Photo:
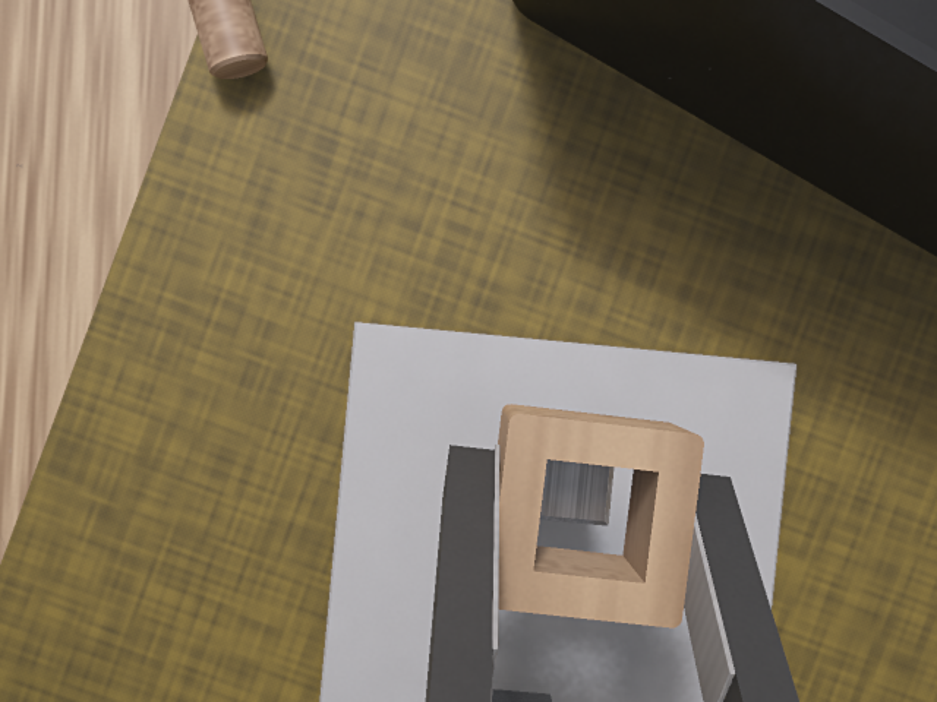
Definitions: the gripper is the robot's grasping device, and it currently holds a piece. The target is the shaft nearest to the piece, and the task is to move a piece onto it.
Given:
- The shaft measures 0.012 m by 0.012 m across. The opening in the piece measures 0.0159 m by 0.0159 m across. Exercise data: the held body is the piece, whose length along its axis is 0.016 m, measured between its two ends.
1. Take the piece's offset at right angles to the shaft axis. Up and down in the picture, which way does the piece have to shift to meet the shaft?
Up

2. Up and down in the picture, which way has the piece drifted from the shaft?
Down

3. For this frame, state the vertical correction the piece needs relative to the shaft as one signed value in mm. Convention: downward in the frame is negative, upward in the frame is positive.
+2.1 mm
